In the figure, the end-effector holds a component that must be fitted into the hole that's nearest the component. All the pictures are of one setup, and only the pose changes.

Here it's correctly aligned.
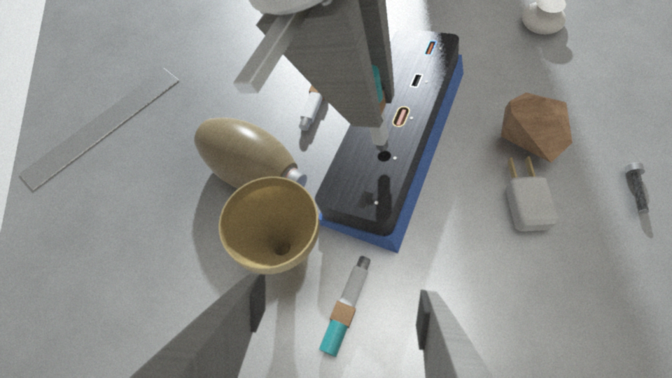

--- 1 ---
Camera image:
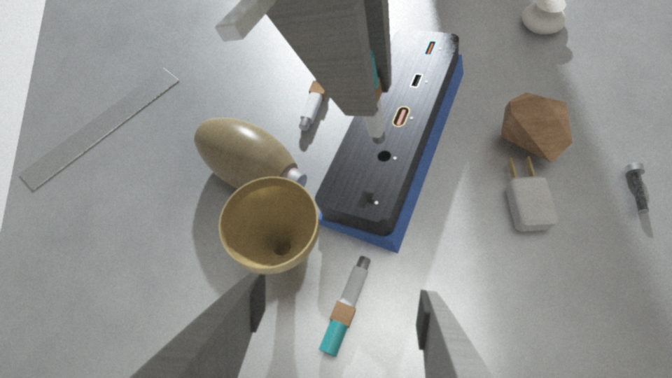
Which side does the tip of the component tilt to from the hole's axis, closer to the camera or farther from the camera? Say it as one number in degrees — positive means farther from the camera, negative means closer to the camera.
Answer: -1
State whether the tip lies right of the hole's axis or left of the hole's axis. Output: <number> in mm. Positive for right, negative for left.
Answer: -1
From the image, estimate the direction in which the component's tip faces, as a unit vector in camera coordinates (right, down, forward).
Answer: [0.21, 0.52, 0.83]

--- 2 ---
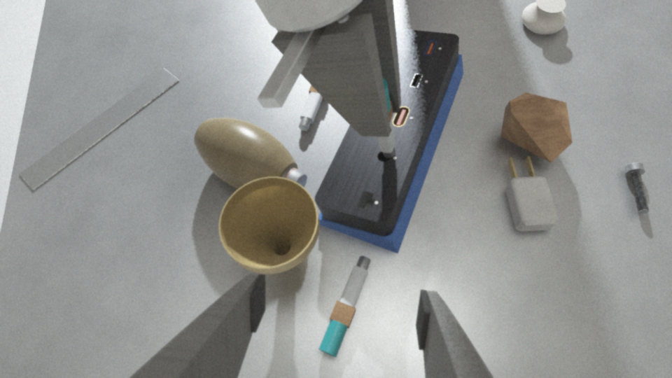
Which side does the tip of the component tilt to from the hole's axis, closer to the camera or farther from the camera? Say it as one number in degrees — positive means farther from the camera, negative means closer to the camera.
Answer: 1
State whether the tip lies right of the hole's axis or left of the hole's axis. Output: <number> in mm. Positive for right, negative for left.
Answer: 4
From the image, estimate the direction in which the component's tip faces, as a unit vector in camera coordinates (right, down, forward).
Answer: [0.21, 0.49, 0.84]

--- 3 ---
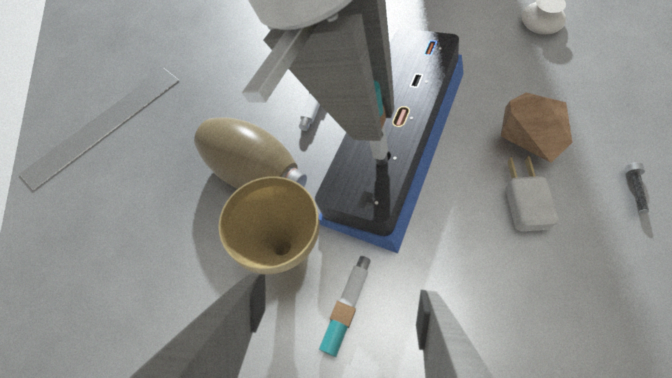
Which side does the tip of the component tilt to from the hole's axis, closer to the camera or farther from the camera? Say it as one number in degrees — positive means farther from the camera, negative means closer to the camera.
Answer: -3
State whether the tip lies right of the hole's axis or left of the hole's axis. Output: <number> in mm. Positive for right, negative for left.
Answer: -2
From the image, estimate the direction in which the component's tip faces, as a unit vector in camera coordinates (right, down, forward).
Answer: [0.19, 0.55, 0.81]

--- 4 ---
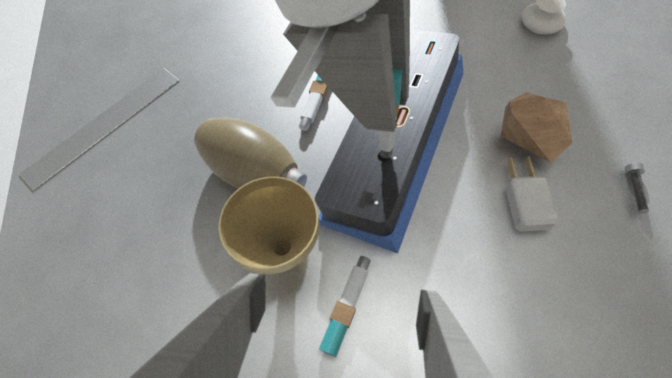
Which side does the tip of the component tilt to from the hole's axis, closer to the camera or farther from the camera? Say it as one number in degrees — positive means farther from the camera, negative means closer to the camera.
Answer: -5
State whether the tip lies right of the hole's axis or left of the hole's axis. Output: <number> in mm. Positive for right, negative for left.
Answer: 2
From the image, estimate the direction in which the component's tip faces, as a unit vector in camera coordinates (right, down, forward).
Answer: [0.05, 0.61, 0.79]

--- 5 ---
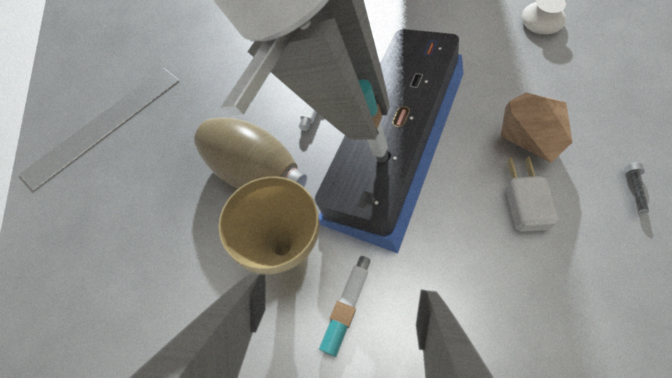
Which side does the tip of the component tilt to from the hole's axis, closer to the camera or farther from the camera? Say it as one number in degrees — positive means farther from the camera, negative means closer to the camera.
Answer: -2
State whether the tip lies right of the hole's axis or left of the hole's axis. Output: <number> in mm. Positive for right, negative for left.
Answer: -1
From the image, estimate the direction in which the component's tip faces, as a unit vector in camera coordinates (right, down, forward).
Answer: [0.27, 0.53, 0.81]

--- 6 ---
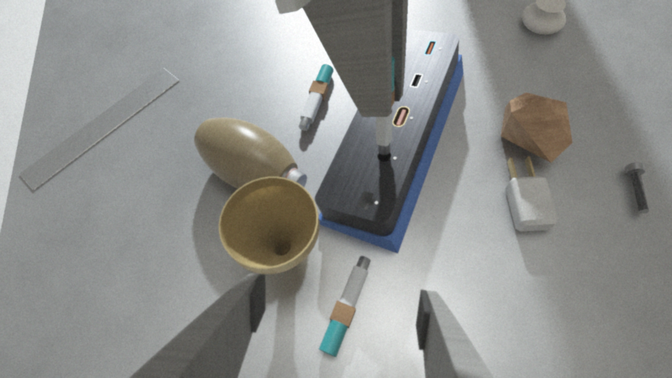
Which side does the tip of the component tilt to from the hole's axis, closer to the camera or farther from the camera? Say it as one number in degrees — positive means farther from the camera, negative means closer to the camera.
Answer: -16
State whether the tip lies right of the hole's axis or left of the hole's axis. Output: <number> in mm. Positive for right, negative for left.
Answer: 1
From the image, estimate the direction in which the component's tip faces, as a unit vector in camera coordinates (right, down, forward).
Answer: [0.08, 0.74, 0.67]
